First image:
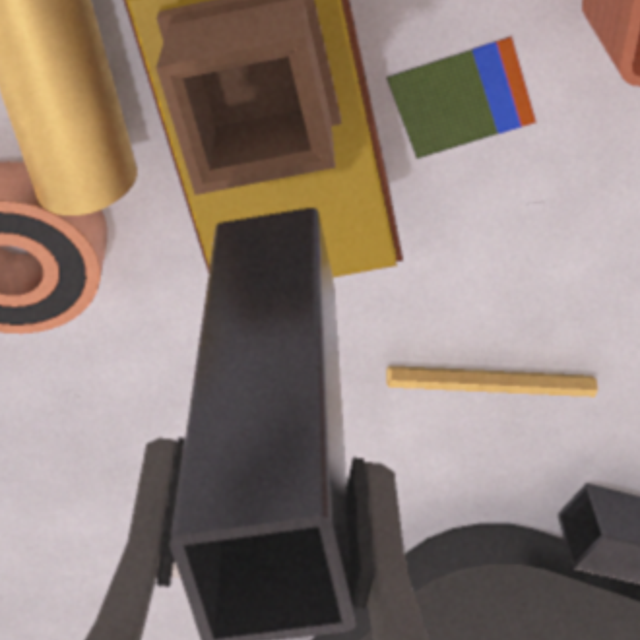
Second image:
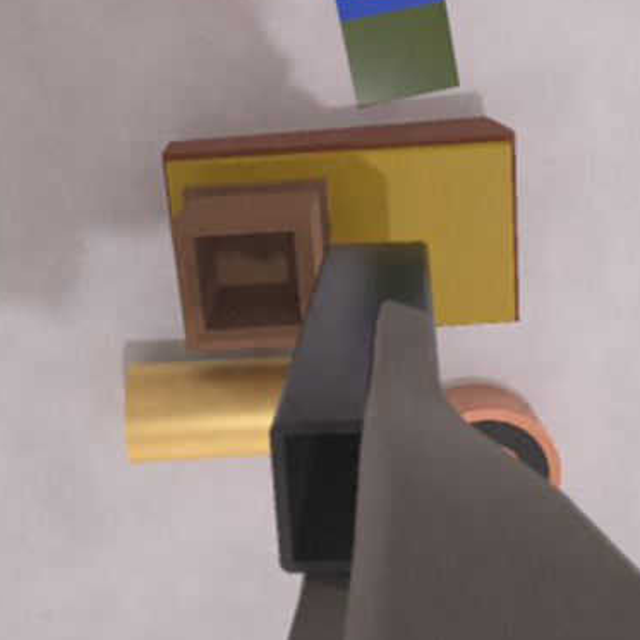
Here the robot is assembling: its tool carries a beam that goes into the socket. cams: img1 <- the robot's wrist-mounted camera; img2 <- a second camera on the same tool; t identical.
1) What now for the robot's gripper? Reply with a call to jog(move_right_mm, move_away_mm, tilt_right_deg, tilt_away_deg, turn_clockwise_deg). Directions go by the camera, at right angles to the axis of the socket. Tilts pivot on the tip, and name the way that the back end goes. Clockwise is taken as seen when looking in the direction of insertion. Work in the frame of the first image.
jog(-6.3, -25.9, 1, 1, -2)

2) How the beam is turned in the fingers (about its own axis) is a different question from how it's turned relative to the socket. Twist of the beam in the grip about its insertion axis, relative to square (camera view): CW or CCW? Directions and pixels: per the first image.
CCW

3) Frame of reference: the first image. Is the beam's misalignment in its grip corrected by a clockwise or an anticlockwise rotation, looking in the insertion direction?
Clockwise

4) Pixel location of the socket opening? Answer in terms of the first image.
[247, 119]

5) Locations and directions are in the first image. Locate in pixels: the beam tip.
[275, 258]

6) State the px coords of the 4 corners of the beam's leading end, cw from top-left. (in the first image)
[213, 223], [317, 205], [336, 293], [235, 309]

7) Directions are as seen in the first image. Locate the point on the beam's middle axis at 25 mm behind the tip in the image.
[272, 344]

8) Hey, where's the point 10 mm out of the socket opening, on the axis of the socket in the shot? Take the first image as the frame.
[246, 144]

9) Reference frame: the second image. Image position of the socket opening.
[247, 284]

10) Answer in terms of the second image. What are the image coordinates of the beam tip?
[378, 291]

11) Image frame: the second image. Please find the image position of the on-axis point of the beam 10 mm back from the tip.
[376, 309]

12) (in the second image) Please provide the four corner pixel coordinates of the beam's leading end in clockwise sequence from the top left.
[324, 243], [428, 240], [430, 337], [329, 340]

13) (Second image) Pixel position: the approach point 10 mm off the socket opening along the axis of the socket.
[239, 301]

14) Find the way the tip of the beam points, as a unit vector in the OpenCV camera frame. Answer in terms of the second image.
[0.00, -0.28, 0.96]

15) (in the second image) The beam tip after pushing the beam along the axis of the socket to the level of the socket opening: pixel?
[378, 279]

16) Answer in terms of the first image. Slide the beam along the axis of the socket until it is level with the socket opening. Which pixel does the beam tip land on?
[276, 236]

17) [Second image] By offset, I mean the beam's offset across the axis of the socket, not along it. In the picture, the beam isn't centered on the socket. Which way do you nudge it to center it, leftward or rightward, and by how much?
Leftward, 25.6 mm

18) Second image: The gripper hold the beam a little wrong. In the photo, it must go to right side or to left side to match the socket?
Left side
